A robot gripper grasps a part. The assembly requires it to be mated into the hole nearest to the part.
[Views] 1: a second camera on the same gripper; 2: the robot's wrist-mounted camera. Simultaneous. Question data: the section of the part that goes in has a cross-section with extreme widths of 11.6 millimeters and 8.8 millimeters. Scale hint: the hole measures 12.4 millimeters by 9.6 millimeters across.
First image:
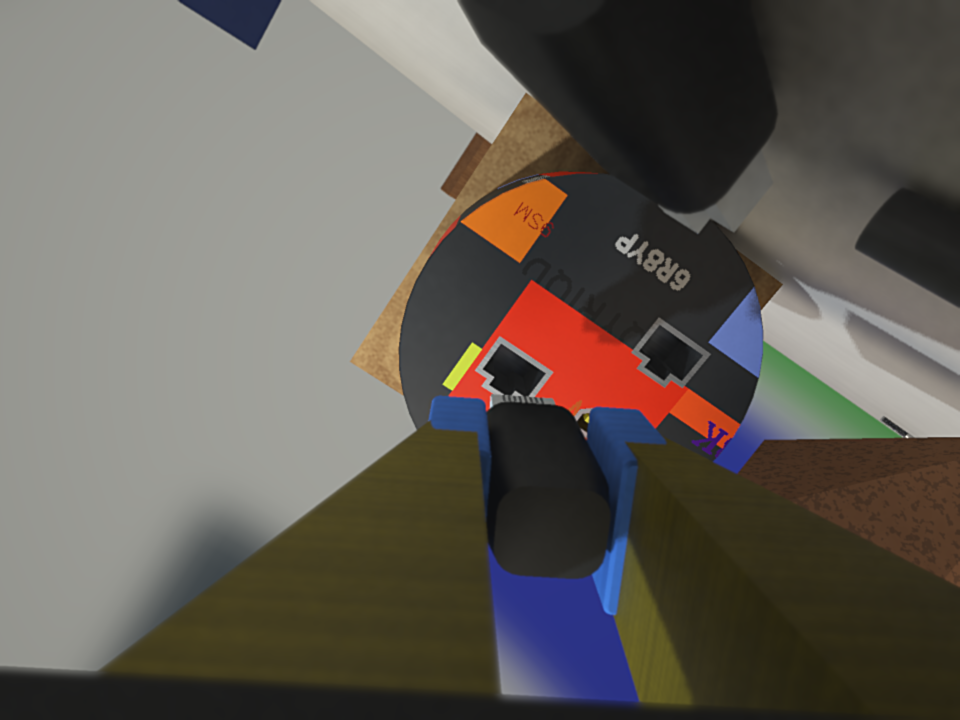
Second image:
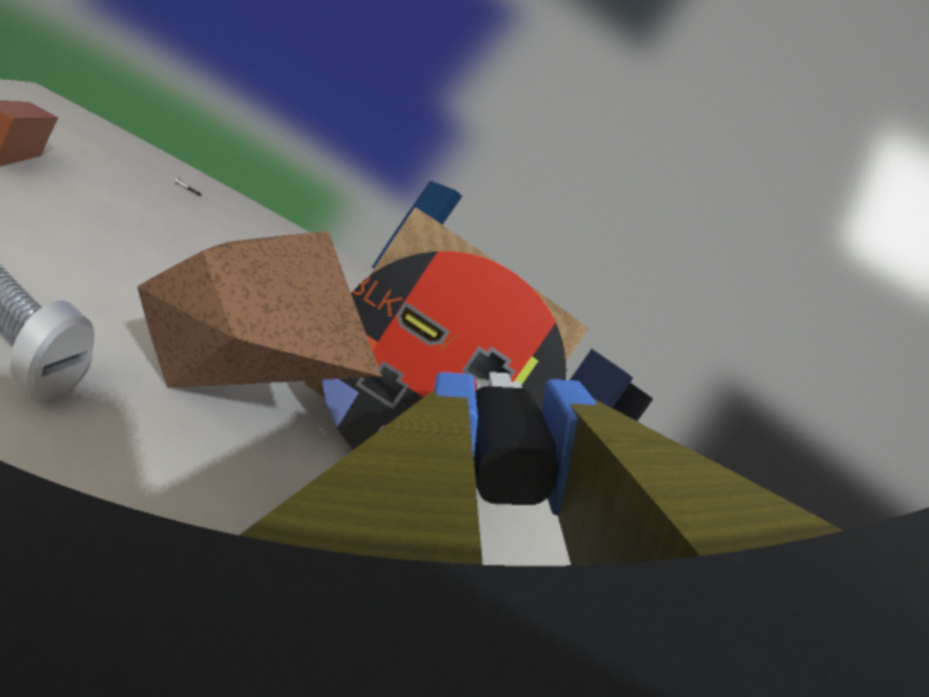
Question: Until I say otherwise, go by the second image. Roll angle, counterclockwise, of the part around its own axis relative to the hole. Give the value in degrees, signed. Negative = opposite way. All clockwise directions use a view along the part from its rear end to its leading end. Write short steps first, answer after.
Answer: Across its leading end, its midline runs from (475, 390) to (518, 393)
Matched to the hole, that would run from (479, 380) to (514, 403)
So it's rolled about 30° counterclockwise
Final answer: +30

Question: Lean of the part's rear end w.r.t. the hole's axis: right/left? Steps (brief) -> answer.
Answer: Leading end at (497, 392)
30 mm back along its center line: (508, 439)
If it were straight, that would be at (512, 431)
The difference has a component of 3.9 px left
At about 4.81 px/mm, that's 3.9 / 4.81 = 0.8 mm
Its rear end leans asin(0.8 / 30) = 2° that way, so its leading end points right
Final answer: Left

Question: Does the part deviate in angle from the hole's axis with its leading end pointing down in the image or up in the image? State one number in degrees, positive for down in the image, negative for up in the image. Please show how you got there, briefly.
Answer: Leading end at (497, 392)
30 mm back along its center line: (508, 439)
If it were straight, that would be at (512, 431)
The difference has a component of 8.3 px down in the image
At about 4.51 px/mm, that's 8.3 / 4.51 = 1.8 mm
Its rear end leans asin(1.8 / 30) = 3° that way, so its leading end points up in the image
Final answer: -3

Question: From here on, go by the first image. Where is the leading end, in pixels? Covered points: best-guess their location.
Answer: (520, 412)

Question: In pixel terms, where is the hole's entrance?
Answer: (514, 371)

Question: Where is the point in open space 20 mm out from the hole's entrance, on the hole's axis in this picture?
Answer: (518, 403)

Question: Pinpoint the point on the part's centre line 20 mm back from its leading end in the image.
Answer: (530, 452)

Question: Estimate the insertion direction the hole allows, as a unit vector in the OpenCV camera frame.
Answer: [0.02, -0.30, 0.96]

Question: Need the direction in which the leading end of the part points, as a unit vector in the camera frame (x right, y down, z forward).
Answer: [-0.01, -0.24, 0.97]

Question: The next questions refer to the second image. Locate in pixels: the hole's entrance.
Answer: (488, 371)

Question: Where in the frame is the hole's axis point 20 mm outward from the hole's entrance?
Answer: (495, 387)

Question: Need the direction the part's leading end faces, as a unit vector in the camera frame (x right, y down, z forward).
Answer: [-0.01, -0.24, 0.97]

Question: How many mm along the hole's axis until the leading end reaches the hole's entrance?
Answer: 25.1 mm

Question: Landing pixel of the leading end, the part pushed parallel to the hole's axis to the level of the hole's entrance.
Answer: (488, 371)

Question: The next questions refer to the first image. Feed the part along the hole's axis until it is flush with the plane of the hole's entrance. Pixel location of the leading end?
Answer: (514, 371)
